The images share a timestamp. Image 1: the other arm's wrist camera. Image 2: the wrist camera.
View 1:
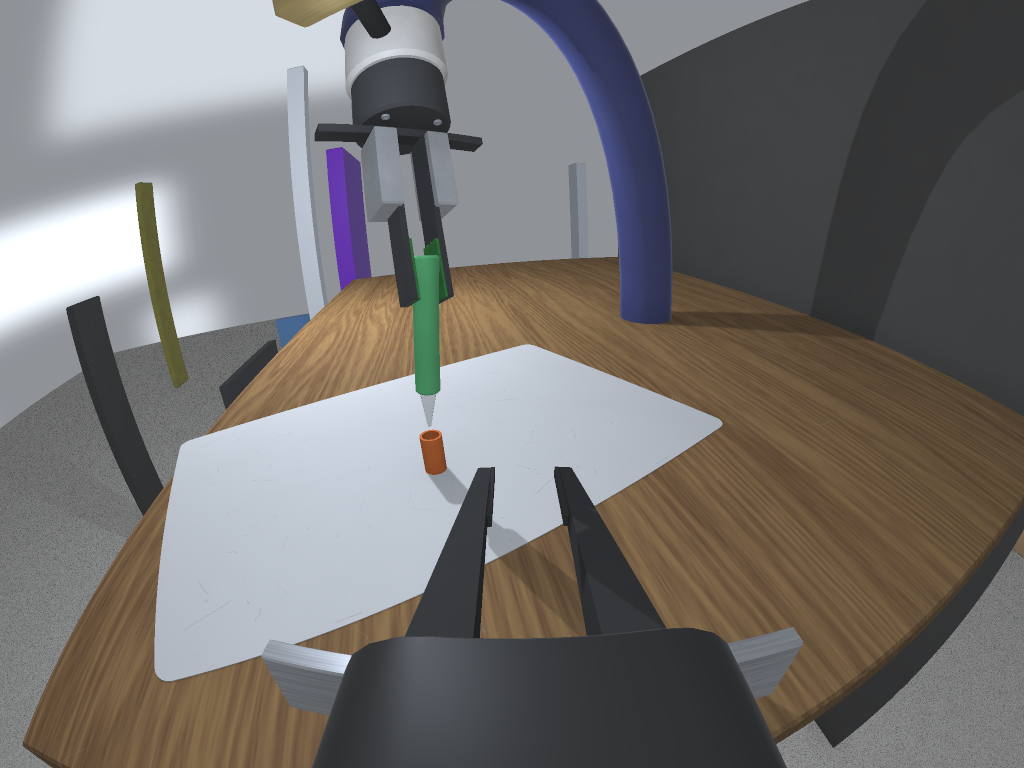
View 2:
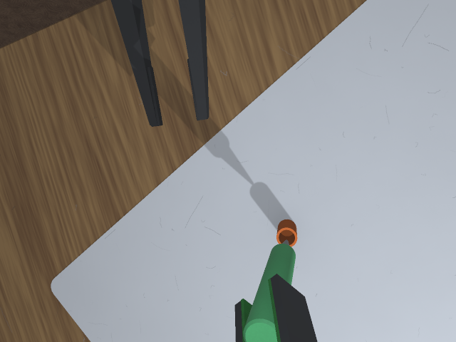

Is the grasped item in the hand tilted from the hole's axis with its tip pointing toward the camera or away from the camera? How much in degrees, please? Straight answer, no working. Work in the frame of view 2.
toward, 4°
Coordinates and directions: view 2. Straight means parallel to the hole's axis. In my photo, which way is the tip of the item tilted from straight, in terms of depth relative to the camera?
Toward the camera
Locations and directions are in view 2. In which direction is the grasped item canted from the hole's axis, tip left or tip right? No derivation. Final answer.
right
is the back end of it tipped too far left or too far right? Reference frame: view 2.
left
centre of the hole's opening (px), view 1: (430, 435)
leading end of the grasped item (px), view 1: (429, 426)
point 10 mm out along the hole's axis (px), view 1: (428, 421)
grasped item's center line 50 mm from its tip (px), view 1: (426, 347)
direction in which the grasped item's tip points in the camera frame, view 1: [-0.03, 0.94, 0.33]
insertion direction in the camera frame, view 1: [0.05, 0.92, 0.39]
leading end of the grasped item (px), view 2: (286, 241)
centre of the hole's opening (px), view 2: (286, 237)
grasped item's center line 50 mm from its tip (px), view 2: (278, 275)
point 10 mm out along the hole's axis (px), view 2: (286, 242)
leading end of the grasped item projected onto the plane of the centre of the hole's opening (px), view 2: (286, 238)
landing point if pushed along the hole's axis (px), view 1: (430, 434)
